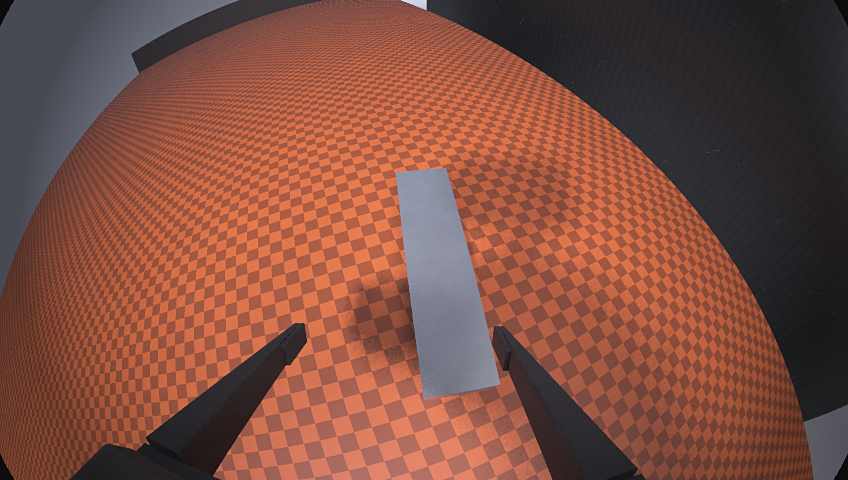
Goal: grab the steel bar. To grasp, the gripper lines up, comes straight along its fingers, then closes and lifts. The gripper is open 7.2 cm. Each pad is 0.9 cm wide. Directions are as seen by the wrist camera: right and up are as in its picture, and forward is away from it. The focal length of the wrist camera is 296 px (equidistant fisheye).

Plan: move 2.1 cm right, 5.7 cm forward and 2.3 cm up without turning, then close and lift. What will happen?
It's held firmly, and lifts cleanly.

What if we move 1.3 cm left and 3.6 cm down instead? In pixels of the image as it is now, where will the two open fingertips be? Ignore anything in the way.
[289, 406] and [456, 416]

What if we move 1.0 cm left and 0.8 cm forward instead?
[292, 325] and [464, 330]

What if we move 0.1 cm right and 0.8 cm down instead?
[311, 351] and [495, 355]

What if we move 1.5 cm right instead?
[341, 334] and [529, 333]
